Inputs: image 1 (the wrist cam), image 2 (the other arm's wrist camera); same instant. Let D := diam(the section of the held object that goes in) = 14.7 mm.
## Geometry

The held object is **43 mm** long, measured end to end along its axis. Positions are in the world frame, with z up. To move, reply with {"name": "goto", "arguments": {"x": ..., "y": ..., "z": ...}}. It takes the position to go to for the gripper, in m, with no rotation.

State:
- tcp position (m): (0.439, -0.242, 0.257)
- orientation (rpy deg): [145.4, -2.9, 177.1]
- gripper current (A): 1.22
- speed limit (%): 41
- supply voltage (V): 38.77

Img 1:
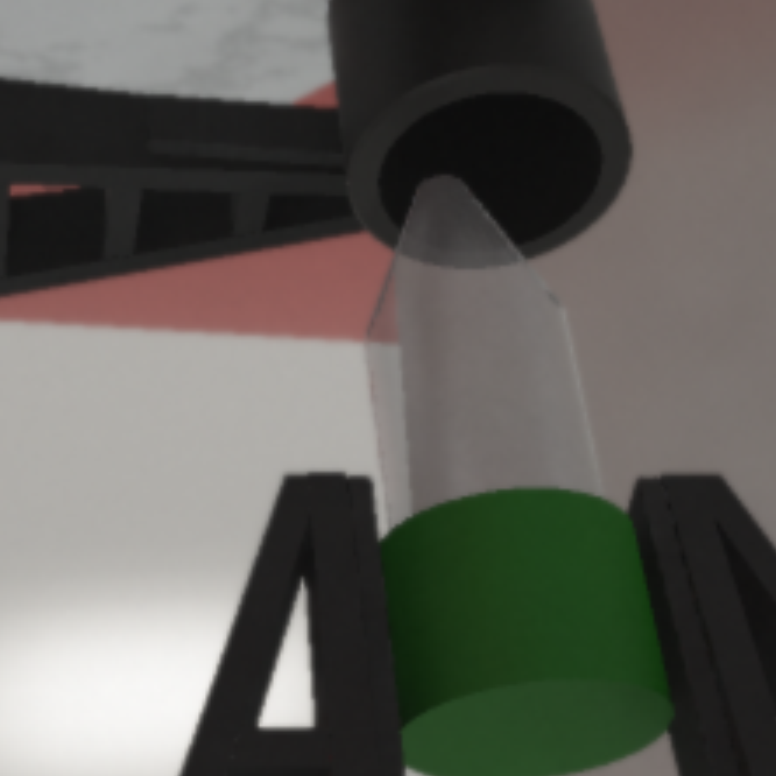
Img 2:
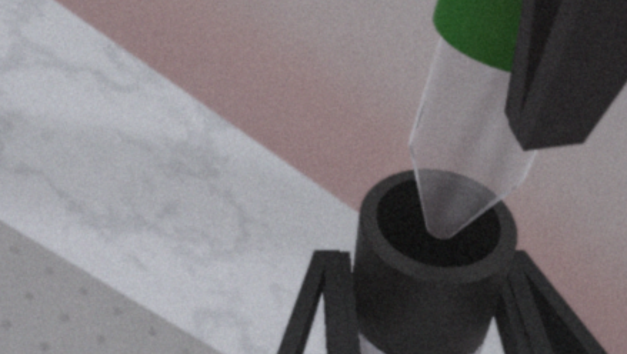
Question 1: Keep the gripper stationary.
{"name": "goto", "arguments": {"x": 0.439, "y": -0.242, "z": 0.257}}
